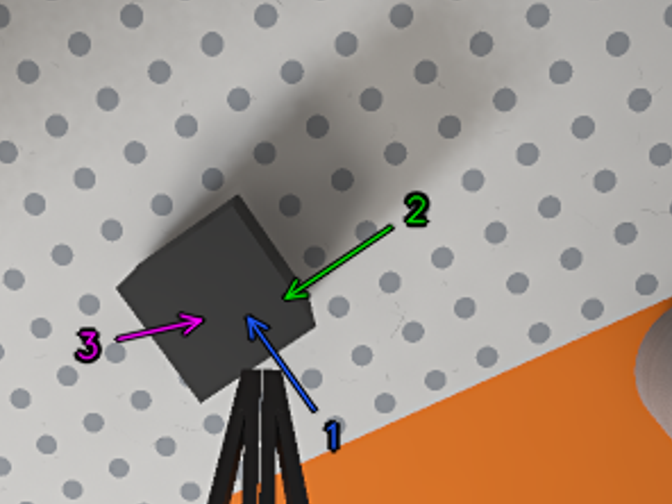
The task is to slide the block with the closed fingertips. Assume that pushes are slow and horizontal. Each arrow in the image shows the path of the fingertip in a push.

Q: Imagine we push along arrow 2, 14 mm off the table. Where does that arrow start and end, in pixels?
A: From [390, 227] to [286, 297]

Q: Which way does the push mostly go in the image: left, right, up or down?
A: left

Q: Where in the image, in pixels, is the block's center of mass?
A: [220, 291]

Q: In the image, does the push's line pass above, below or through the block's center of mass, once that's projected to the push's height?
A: Below it

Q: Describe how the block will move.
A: It slides, and turns clockwise by about 25° (seen from above).
